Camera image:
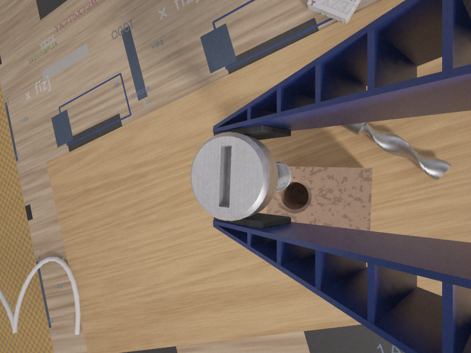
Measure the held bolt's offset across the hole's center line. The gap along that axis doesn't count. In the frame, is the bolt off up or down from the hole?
up
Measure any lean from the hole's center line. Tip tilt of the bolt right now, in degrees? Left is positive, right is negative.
-4°
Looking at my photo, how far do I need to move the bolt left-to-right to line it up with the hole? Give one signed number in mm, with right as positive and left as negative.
+5.4 mm
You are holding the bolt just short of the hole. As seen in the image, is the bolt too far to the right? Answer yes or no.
No
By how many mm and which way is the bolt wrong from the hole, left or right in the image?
5.4 mm left
